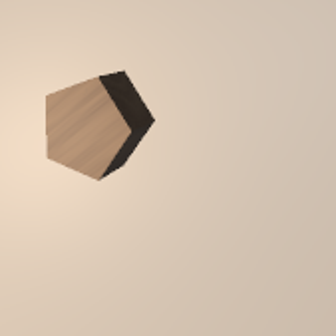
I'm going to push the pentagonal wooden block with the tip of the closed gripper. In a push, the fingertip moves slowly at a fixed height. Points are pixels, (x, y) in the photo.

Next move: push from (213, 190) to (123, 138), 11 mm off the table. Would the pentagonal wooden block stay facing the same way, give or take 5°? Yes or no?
Yes
